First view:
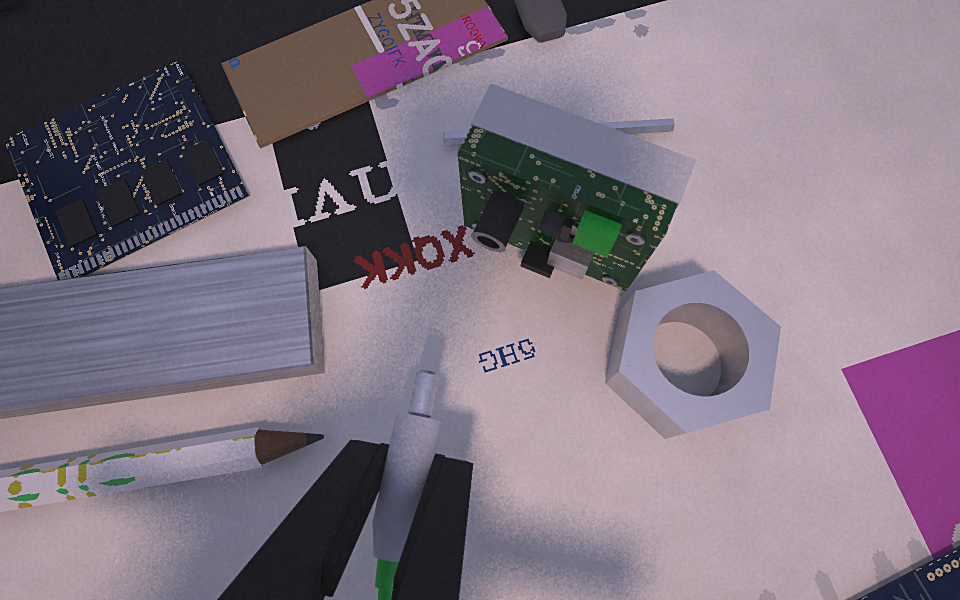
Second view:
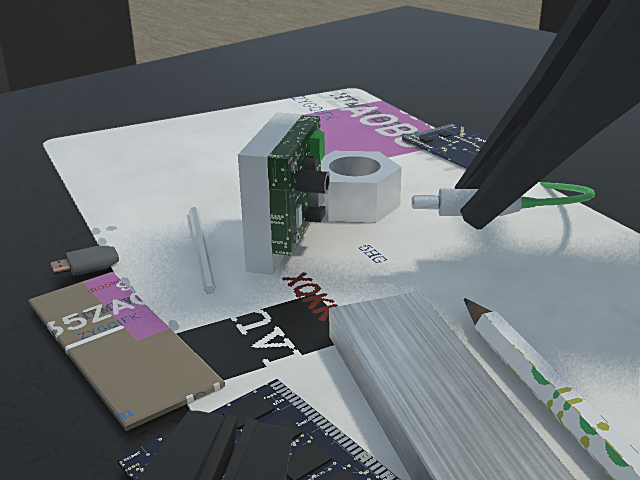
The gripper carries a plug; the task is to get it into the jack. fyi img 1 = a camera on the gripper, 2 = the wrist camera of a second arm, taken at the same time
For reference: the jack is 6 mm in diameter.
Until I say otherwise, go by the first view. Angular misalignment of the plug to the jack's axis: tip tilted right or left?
left
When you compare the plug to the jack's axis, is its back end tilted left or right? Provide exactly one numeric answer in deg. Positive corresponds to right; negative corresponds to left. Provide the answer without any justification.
+13
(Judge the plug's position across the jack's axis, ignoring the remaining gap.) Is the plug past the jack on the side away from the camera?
Yes
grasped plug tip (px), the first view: (428, 371)
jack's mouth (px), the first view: (488, 242)
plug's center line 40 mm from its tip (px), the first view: (391, 548)
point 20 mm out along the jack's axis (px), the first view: (454, 314)
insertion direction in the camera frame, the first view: [0.40, -0.88, 0.26]
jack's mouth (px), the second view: (327, 182)
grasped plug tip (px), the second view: (411, 202)
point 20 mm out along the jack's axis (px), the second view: (376, 187)
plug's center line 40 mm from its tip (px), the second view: (514, 202)
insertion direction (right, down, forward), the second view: [-0.97, -0.10, 0.22]
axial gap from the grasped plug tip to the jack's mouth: 34.1 mm
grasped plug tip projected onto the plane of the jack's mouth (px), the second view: (327, 194)
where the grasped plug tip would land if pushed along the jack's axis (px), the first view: (486, 248)
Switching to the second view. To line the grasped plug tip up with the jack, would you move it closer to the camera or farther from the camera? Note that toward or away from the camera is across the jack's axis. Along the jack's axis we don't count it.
closer
